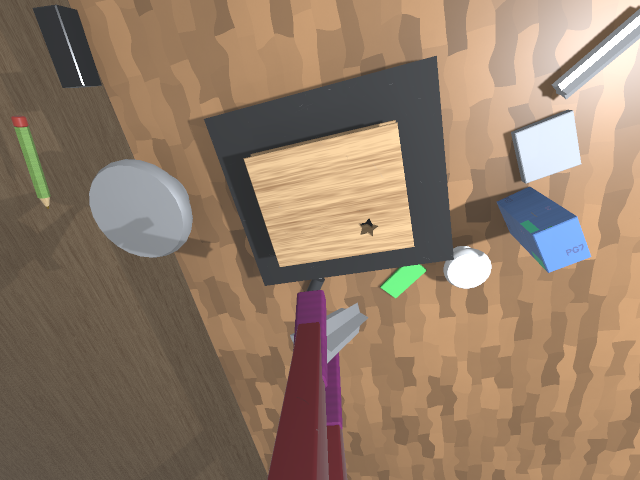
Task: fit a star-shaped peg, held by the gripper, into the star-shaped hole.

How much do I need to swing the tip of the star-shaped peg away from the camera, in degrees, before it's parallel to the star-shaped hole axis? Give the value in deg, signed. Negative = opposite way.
-29
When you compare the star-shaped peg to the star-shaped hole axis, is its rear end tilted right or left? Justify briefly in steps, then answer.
Tip at (353, 317)
30 mm back along its center line: (336, 329)
If it were straight, that would be at (350, 364)
The difference has a component of 15.1 px left
At about 2.48 px/mm, that's 15.1 / 2.48 = 6.1 mm
Its rear end leans asin(6.1 / 30) = 12° that way, so its tip points right
Answer: Left
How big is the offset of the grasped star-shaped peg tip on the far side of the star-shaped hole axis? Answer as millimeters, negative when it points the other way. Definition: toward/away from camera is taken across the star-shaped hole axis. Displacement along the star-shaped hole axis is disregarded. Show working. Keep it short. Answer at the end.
Tip at (353, 317), star-shaped hole at (367, 227)
Gap along the axis ≈ 90.3 mm
Pushed straight in, it lands at (357, 238)
Its miss has a component of 10.6 px away from the camera
Scale that way ≈ 1.25 px/mm
Offset = 10.6 / 1.25 = 8.5 mm
Answer: 8.5
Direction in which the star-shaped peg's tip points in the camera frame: [0.33, 0.06, 0.94]
